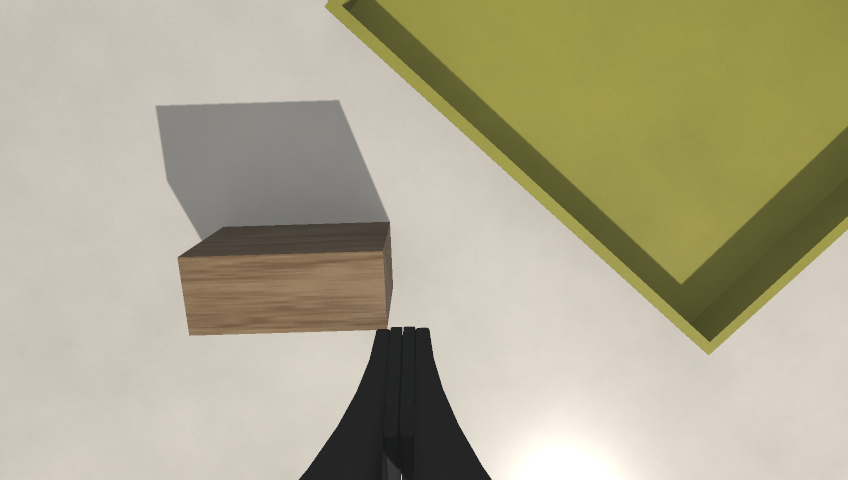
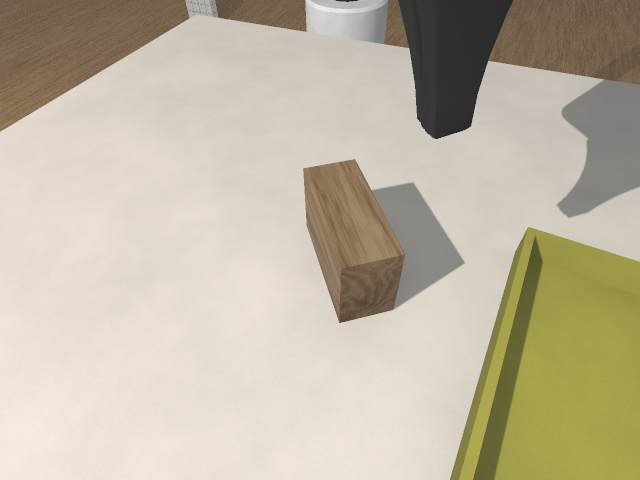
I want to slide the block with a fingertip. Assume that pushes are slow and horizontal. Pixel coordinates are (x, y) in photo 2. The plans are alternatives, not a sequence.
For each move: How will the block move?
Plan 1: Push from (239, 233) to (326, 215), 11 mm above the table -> It slides, and turns clockwise by about 20° (seen from above).
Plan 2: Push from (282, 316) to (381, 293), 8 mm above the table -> It slides, and turns counterclockwise by about 35° (seen from above).
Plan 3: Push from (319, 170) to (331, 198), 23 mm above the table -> It slides along with almost no turn.
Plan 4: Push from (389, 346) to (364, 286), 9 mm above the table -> It slides along with almost no turn.
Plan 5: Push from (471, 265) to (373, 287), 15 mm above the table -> It slides, and turns clockwise by about 30° (seen from above).
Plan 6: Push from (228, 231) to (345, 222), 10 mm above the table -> It slides, and turns clockwise by about 30° (seen from above).
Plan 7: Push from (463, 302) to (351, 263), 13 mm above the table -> It slides, and turns clockwise by about 40° (seen from above).
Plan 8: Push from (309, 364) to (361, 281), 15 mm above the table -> It slides, and turns counterclockwise by about 25° (seen from above).
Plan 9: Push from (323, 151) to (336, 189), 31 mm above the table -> It slides along with almost no turn.
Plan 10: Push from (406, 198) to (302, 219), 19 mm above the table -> It slides, and turns counterclockwise by about 55° (seen from above).
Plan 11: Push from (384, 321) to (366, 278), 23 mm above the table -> It slides along with almost no turn.
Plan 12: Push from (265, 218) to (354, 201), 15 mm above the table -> It slides, and turns clockwise by about 40° (seen from above).
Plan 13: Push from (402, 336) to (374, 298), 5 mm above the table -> It slides along with almost no turn.
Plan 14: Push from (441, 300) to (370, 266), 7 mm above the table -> It slides, and turns clockwise by about 25° (seen from above).
